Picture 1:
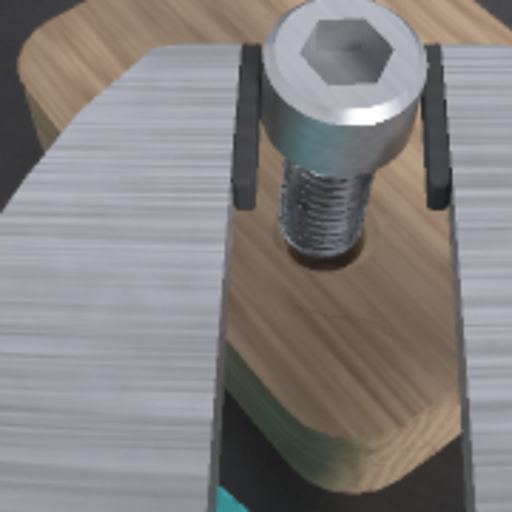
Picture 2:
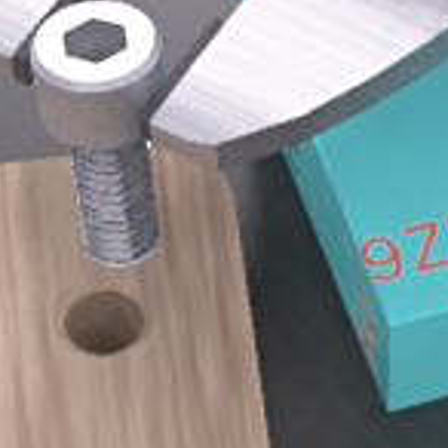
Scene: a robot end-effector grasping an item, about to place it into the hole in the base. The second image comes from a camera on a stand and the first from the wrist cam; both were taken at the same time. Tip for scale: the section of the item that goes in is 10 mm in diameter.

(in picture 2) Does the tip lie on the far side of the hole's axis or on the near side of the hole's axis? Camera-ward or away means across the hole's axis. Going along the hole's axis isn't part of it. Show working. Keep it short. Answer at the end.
Picture 2: tip at (122, 242), hole at (103, 314)
Picture 1: tip at (320, 222), hole at (324, 230)
Let g be the gap along the axis, d the offset away from picture 2's camera, and s the offset to the right in picture 2
s ≈ 3.5 mm
In picture 2 it looks 8.6 mm out along the axis: 0.61 g + 0.79 d - 0.01 s = 8.6
In picture 1 it looks 1.0 mm out along the axis: 0.57 g - 0.65 d - 0.5 s = 1.0
Solving: g = 9.2 mm, d = 3.8 mm
So: far side

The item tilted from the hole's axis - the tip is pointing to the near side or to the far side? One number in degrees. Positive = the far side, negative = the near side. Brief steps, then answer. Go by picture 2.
If it were straight, the item would be seen about 39° from end-on
It's seen about 47° from end-on
Its upper end leans 47 - 39 = 8° to the far side, so its tip points to the near side
So: -8
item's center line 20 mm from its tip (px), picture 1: (335, 124)
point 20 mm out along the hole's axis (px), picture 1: (322, 128)
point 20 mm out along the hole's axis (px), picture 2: (90, 213)
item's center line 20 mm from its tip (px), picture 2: (105, 119)
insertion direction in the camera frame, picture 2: [0.03, 0.46, 0.89]
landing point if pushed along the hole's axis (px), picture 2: (127, 287)
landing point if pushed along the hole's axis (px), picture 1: (321, 265)

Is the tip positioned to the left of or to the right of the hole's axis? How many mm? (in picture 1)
left, 0.5 mm

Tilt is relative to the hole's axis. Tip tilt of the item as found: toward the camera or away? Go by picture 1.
As found, the tip is tilted 5° away from the camera.

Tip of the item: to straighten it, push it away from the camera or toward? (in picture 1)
Toward
